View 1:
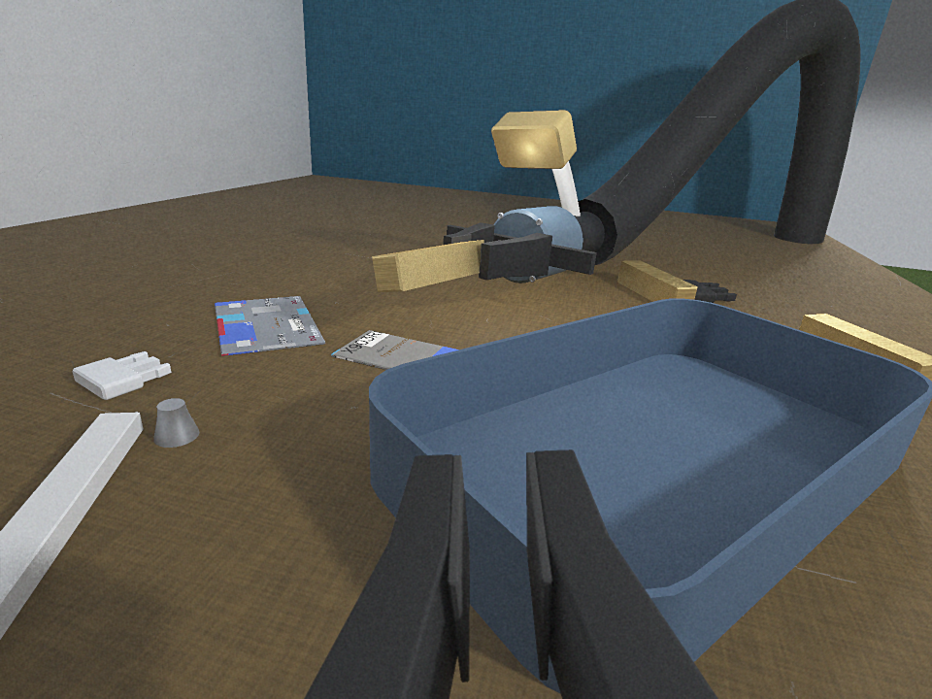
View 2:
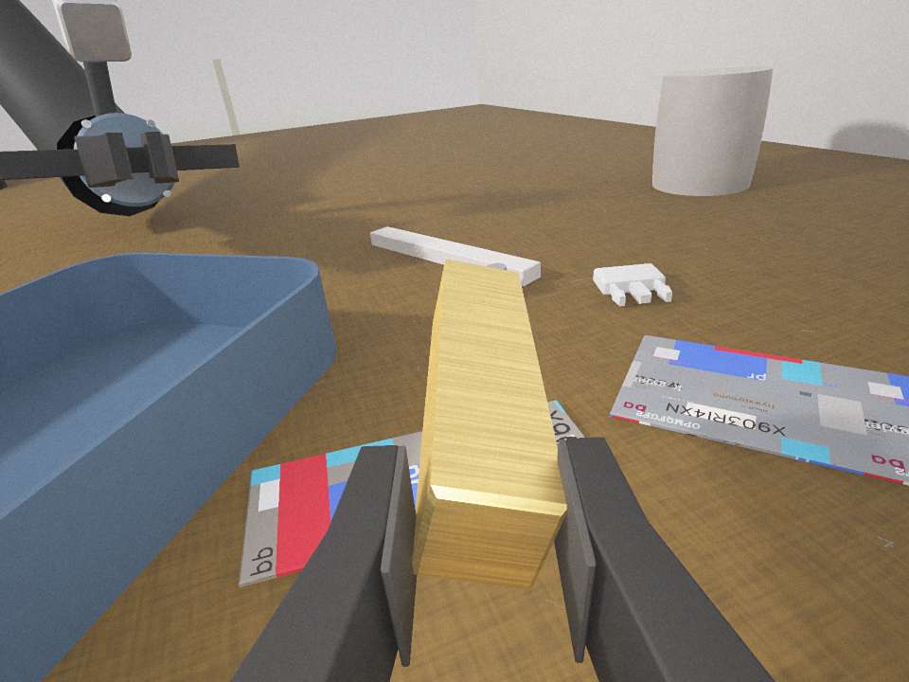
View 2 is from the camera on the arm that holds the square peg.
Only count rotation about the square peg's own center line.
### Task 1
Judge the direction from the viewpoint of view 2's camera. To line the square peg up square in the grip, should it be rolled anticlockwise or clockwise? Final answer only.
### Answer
anticlockwise
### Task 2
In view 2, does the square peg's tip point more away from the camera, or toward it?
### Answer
away
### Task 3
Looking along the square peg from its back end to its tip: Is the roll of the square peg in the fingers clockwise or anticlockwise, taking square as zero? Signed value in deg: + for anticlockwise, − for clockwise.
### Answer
-15
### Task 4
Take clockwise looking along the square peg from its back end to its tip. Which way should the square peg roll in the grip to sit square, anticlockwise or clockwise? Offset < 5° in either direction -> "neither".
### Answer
anticlockwise
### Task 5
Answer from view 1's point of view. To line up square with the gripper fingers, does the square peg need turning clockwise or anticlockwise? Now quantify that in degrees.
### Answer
15° clockwise
